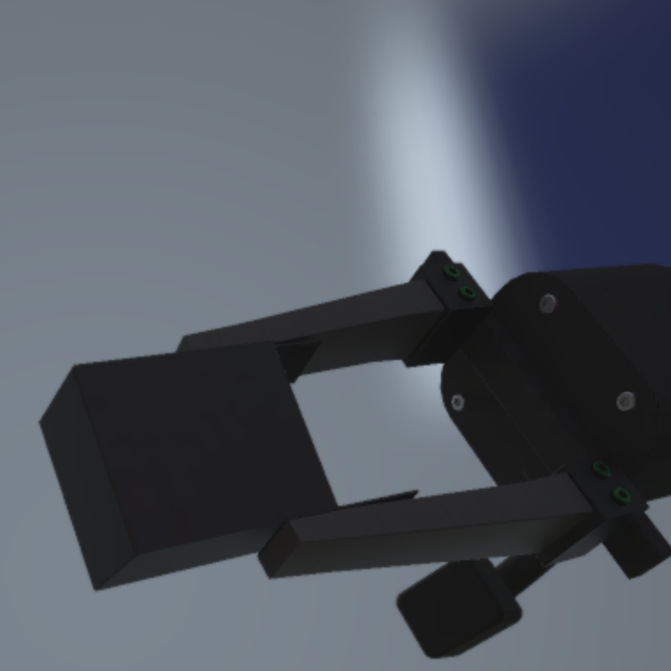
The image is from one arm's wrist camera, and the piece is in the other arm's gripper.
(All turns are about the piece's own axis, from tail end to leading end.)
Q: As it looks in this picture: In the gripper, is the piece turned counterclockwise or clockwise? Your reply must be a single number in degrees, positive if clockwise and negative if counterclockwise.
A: 13
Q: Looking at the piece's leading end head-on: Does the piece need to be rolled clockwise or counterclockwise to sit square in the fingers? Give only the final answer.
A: counterclockwise
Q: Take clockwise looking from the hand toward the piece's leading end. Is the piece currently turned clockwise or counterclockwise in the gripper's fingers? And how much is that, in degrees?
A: 13° counterclockwise
